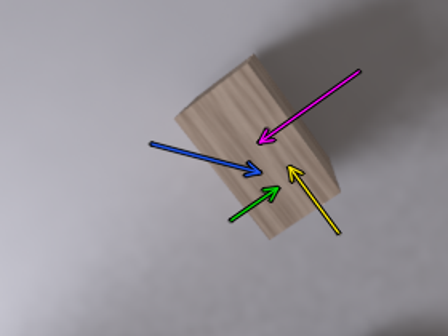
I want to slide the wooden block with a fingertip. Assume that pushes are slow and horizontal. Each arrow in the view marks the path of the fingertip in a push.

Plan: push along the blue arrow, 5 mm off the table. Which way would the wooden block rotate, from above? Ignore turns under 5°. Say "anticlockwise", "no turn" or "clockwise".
anticlockwise
